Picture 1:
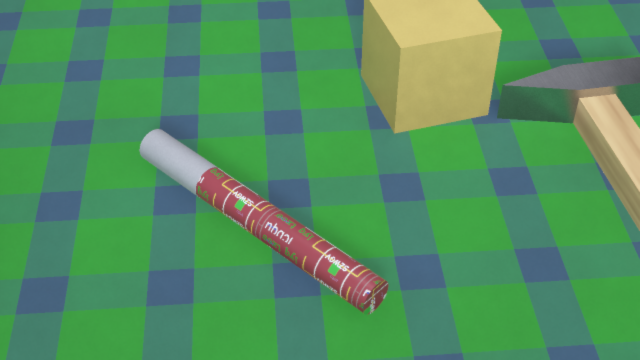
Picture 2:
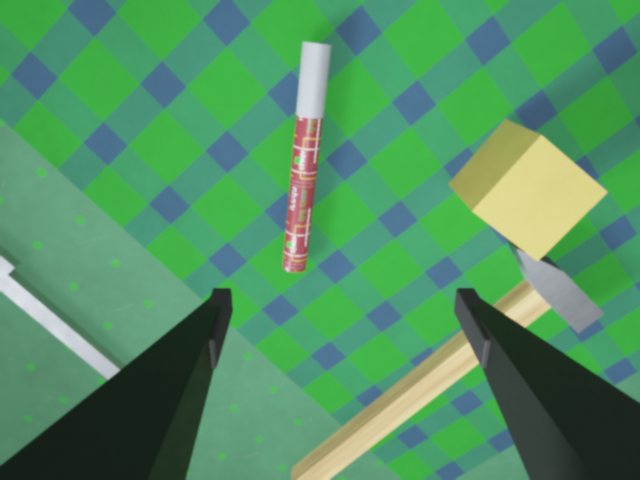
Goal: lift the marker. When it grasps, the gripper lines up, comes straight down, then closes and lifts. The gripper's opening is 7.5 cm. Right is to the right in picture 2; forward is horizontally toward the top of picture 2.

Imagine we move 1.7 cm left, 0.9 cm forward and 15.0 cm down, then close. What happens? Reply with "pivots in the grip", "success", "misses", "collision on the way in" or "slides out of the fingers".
success
